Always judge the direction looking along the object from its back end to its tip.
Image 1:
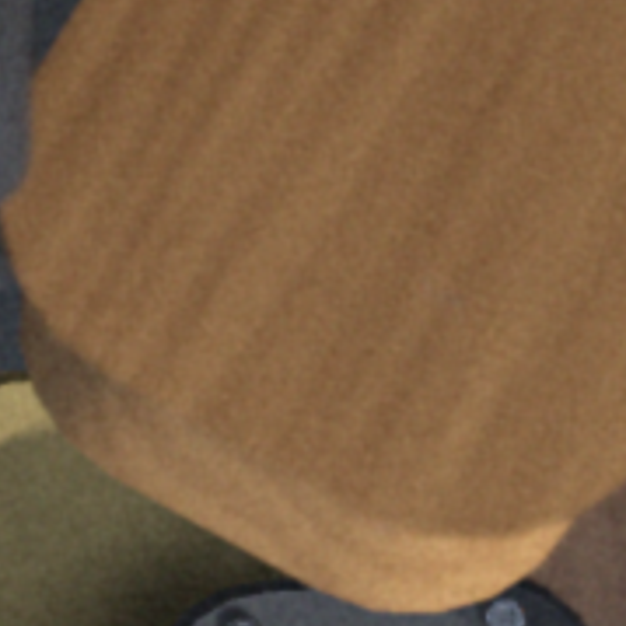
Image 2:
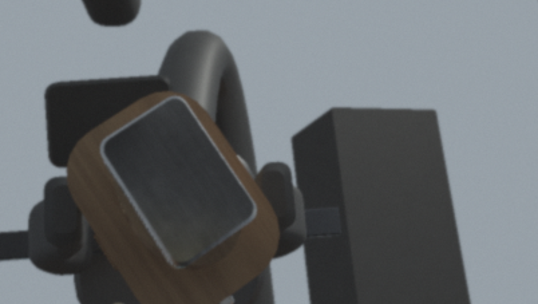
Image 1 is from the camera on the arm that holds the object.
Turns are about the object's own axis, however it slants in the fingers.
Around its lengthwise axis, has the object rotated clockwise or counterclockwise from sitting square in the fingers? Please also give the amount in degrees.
clockwise, 30 degrees
